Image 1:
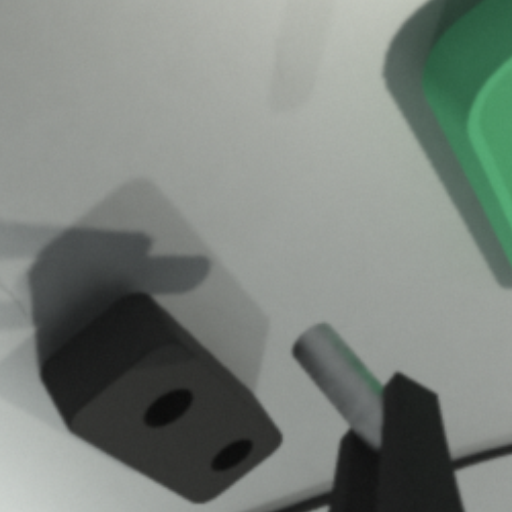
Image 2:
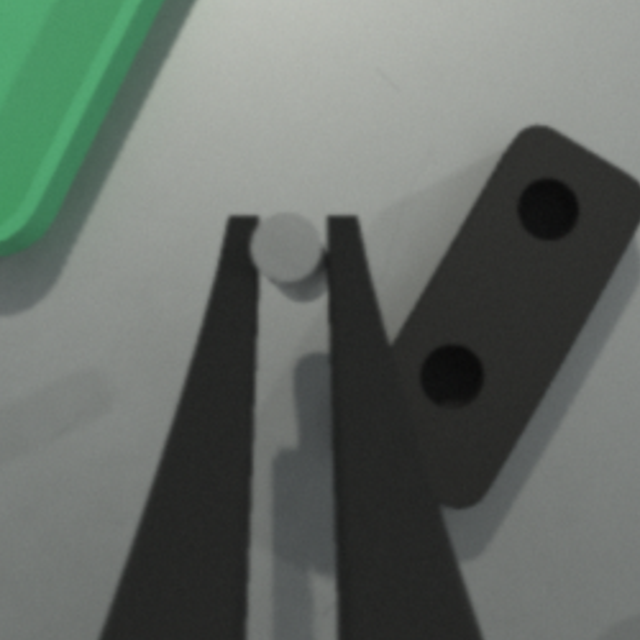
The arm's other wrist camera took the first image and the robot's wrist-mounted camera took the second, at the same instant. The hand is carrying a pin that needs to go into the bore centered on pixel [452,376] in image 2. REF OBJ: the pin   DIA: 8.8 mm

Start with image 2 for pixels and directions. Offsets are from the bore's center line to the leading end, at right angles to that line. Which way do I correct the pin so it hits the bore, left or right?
right

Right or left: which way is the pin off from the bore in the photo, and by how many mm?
Left, 23.4 mm

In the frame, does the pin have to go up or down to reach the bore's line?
It has to go down in the frame.

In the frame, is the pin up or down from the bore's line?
It's up from the line in the frame.

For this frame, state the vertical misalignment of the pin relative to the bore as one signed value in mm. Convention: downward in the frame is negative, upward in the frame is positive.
+15.7 mm

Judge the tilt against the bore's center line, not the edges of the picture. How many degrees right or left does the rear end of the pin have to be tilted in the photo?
3° right.

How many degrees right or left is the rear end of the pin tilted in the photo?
3° left.

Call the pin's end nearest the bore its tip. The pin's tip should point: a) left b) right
a
